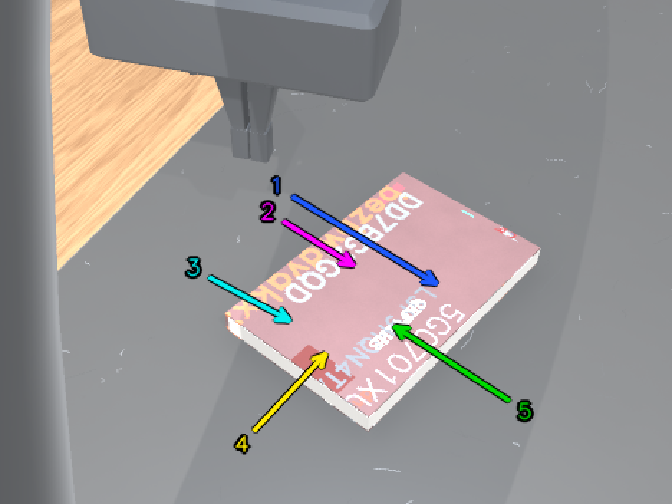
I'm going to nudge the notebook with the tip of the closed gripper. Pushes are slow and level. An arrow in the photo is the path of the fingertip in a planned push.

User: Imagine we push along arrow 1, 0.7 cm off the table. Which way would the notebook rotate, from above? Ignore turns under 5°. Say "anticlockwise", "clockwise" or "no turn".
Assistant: clockwise
